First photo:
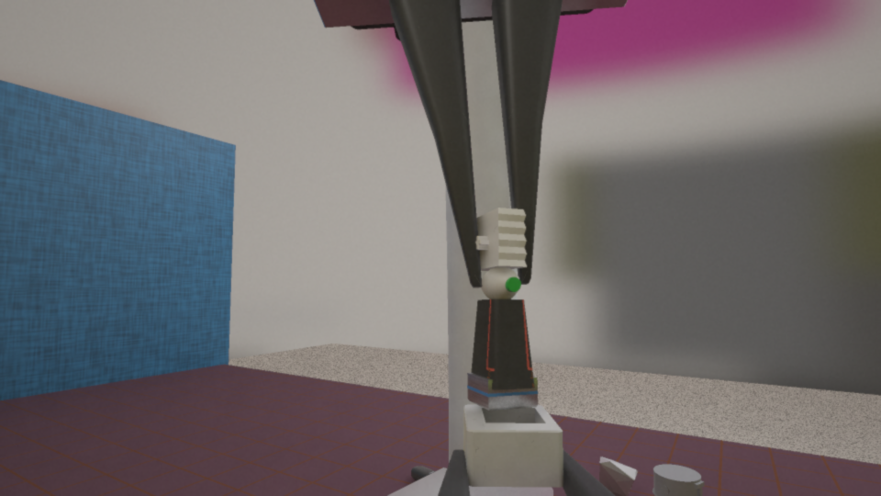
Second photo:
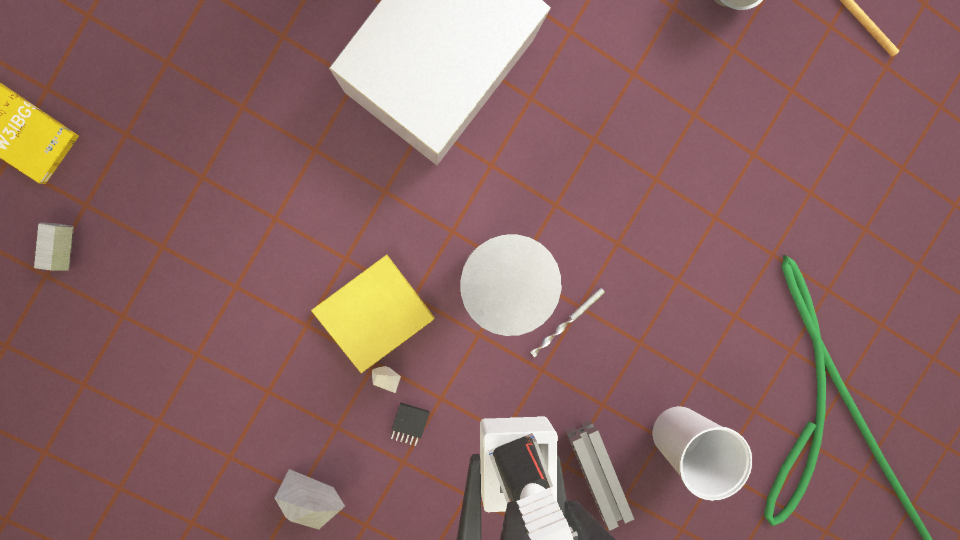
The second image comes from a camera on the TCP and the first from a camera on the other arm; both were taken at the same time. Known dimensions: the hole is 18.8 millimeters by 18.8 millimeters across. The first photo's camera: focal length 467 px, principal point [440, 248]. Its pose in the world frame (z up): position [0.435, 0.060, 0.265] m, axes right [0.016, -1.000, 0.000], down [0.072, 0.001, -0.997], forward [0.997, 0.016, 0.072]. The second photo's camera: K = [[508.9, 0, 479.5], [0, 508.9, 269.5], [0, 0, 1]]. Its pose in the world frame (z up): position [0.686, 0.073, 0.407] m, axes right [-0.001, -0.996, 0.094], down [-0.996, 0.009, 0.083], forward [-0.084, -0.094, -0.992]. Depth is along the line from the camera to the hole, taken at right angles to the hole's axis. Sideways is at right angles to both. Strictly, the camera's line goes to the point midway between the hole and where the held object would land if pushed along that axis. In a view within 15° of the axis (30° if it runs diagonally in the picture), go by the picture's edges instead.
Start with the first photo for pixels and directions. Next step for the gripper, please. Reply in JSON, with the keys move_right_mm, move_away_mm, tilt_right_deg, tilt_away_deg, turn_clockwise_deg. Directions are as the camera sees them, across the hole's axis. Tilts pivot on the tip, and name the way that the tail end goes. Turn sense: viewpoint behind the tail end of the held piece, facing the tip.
{"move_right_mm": 3.4, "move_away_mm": -3.3, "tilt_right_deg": 0, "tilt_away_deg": -3, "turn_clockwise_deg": 20}
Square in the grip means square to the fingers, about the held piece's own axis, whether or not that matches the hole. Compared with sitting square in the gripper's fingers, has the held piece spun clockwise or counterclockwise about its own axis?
Counterclockwise
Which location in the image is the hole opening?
[511, 415]
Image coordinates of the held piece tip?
[501, 403]
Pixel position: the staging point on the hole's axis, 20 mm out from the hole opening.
[511, 353]
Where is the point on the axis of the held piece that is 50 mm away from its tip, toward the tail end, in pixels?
[499, 257]
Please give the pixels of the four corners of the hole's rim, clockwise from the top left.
[481, 407], [535, 408], [546, 423], [485, 423]
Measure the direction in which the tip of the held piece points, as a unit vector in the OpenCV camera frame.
[0.00, 0.99, -0.13]
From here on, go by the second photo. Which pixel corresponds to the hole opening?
[524, 468]
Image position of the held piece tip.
[517, 462]
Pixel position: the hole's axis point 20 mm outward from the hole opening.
[534, 494]
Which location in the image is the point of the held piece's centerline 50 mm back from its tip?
[548, 533]
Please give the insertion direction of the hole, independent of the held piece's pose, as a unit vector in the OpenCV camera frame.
[-0.09, -0.07, 0.99]
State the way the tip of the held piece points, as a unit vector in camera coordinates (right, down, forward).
[-0.10, -0.02, 1.00]
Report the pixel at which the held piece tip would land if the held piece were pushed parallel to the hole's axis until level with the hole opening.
[516, 459]
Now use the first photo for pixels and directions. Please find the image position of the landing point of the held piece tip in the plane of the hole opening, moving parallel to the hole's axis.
[501, 412]
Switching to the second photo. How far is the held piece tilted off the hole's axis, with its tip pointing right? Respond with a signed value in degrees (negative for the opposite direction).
-1
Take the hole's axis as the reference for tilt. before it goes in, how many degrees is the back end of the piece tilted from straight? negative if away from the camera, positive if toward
+2°
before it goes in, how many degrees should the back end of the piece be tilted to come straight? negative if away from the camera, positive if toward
-2°
